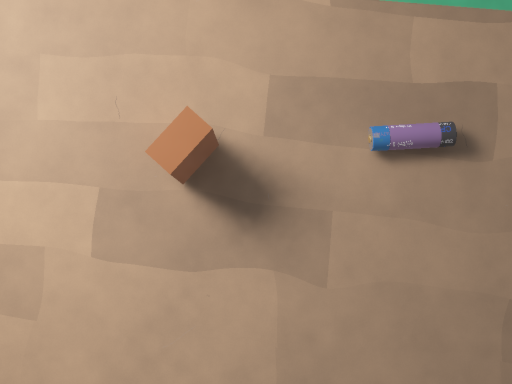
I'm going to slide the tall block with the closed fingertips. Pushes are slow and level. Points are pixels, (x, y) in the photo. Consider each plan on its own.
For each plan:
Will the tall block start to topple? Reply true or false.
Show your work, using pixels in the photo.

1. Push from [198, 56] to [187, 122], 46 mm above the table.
Center of mass: [184, 148]
The push is 46 mm up, and the edge of the base is 26 mm past the center of mass.
Tipping takes table friction over about 0.6, and most tables have less.
Answer: false

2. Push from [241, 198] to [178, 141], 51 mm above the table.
Center of mass: [184, 148]
The push is 51 mm up, and the edge of the base is 13 mm past the center of mass.
Tipping takes table friction over about 0.3, and most tables have more.
Answer: true

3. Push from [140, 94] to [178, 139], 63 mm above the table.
Center of mass: [184, 148]
The push is 63 mm up, and the edge of the base is 13 mm past the center of mass.
Tipping takes table friction over about 0.2, and most tables have more.
Answer: true

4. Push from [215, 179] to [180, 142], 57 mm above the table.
Center of mass: [184, 148]
The push is 57 mm up, and the edge of the base is 13 mm past the center of mass.
Tipping takes table friction over about 0.2, and most tables have more.
Answer: true

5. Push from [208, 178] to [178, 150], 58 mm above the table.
Center of mass: [184, 148]
The push is 58 mm up, and the edge of the base is 13 mm past the center of mass.
Tipping takes table friction over about 0.2, and most tables have more.
Answer: true
